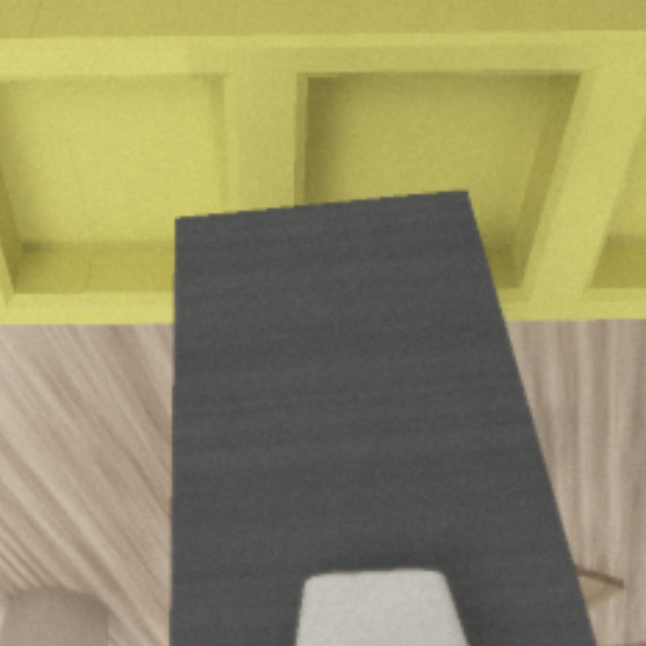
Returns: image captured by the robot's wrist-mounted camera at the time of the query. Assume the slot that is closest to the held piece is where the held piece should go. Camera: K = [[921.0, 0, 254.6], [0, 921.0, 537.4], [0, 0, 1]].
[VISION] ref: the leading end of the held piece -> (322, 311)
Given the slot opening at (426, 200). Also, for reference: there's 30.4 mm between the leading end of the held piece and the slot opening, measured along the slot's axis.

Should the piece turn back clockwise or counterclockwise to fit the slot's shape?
clockwise

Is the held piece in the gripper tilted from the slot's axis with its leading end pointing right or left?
left

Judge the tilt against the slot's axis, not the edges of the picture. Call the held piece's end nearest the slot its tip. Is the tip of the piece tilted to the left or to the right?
The tip is tilted to the left.

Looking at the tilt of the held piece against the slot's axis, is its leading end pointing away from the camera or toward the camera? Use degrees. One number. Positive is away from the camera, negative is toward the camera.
0

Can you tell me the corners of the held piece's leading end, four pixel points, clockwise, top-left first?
(180, 218), (460, 191), (437, 387), (213, 407)

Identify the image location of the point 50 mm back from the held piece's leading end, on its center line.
(352, 551)

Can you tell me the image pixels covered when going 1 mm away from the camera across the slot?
4.4

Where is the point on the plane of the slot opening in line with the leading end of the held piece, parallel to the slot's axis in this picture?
(316, 202)
